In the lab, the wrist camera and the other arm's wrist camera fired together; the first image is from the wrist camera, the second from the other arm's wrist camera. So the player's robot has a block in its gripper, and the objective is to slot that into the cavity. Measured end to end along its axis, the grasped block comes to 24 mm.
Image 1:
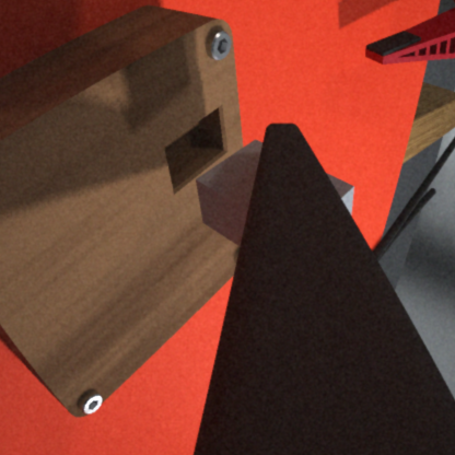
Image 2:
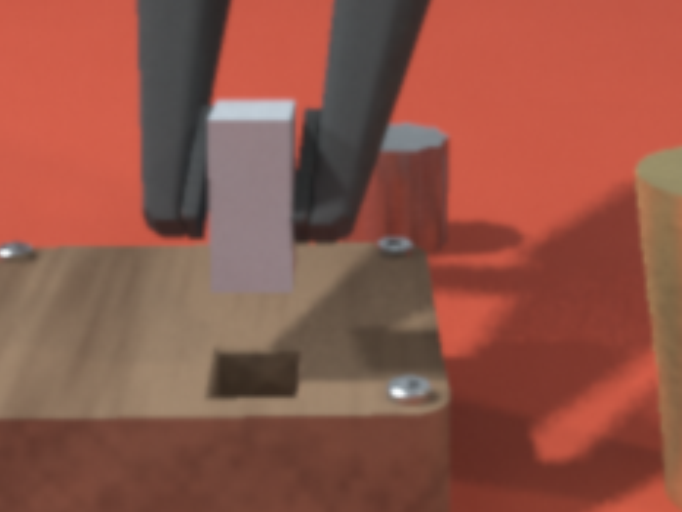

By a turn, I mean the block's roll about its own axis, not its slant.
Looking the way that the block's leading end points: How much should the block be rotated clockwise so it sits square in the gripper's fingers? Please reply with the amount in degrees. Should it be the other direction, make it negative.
6
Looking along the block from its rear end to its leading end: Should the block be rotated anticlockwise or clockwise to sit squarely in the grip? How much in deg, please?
Clockwise, 6°
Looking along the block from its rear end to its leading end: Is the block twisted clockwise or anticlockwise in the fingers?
Anticlockwise
